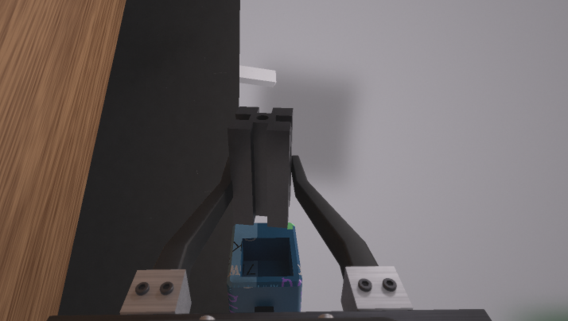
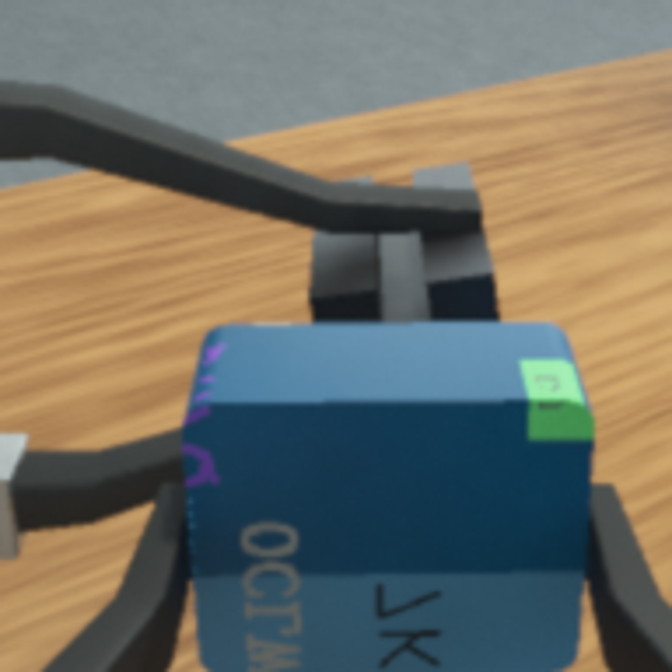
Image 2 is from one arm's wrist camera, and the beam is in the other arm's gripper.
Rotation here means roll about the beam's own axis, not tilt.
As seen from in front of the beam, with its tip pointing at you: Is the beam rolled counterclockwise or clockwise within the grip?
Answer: Counterclockwise
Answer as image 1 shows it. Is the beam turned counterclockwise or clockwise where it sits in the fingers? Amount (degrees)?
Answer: Clockwise, 8.1°
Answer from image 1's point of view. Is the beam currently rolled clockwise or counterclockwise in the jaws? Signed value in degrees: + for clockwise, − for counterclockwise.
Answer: 8.1
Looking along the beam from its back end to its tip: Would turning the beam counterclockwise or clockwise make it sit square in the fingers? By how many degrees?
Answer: Counterclockwise, 8.1°
